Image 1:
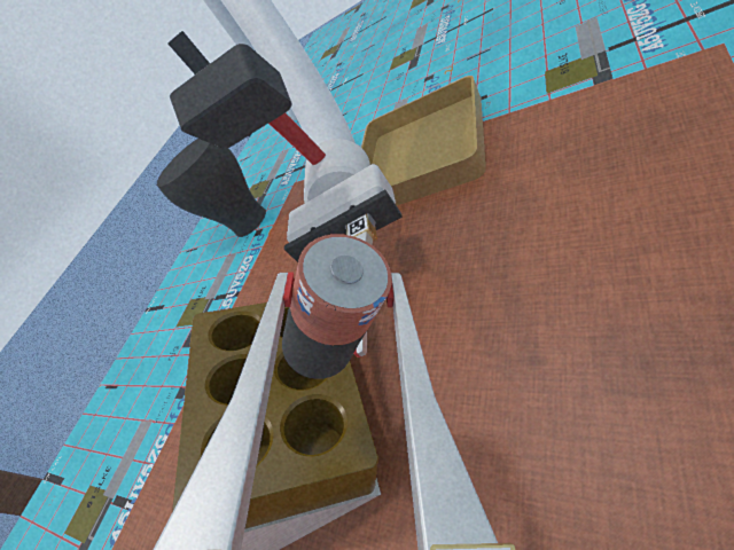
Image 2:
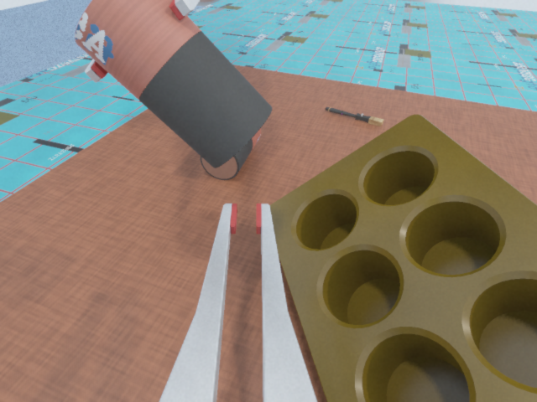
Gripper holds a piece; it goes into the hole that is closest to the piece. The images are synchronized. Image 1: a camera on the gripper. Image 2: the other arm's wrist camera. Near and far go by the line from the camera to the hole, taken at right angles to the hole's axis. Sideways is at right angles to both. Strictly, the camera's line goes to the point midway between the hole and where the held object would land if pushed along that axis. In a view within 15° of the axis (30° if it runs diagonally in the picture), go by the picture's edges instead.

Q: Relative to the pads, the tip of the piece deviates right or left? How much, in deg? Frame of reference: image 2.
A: Right, 13°
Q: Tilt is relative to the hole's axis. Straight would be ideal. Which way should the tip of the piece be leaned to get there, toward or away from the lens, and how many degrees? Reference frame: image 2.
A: Away from the lens, 19°
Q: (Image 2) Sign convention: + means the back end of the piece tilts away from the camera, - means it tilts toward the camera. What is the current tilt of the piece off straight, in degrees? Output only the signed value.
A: +19
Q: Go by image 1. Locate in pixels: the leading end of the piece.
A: (317, 344)
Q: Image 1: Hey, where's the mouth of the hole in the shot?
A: (313, 423)
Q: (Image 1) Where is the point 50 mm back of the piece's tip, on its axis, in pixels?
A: (339, 287)
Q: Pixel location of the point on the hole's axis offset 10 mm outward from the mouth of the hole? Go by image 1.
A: (312, 413)
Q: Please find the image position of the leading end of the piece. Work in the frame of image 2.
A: (242, 137)
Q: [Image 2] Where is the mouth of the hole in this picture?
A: (323, 218)
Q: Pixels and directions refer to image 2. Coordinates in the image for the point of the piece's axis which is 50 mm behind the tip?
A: (138, 34)
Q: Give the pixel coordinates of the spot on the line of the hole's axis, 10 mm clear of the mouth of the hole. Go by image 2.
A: (315, 207)
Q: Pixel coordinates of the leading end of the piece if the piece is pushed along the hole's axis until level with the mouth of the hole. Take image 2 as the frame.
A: (314, 225)
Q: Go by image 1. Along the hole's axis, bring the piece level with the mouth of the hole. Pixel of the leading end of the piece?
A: (323, 419)
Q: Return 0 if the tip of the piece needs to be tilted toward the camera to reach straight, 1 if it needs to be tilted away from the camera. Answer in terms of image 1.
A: 0
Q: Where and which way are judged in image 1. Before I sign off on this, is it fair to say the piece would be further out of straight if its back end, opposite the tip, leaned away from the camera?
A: No
